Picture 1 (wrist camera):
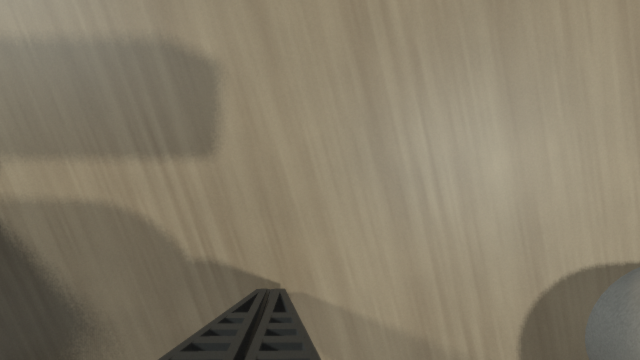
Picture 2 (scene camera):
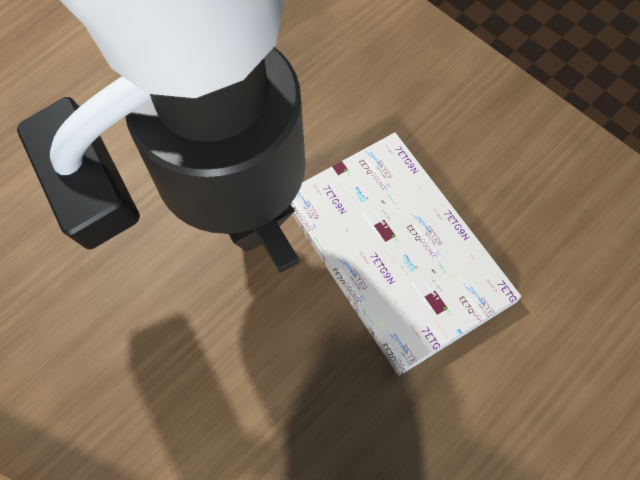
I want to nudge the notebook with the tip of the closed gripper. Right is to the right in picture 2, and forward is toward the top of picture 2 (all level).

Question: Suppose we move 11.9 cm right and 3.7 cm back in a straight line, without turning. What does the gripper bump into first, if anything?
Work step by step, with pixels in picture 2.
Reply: Path of the gripper's tip: [250, 241] to [444, 295]
Height above the table: 0.4 cm to 0.4 cm
After 4.0 cm, a finger hits the notebook at [314, 240].
Answer: The notebook
